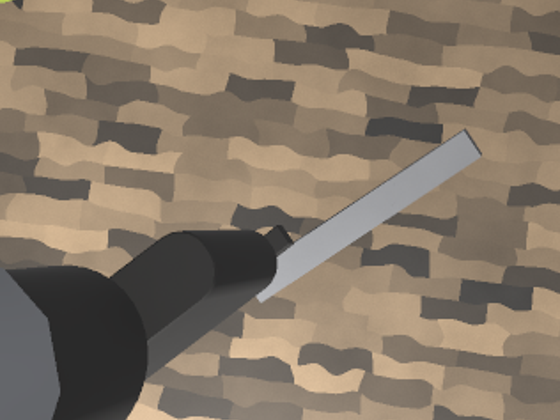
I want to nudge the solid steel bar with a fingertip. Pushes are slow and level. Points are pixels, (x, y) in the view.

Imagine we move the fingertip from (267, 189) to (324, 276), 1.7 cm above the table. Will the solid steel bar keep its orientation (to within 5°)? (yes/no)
no
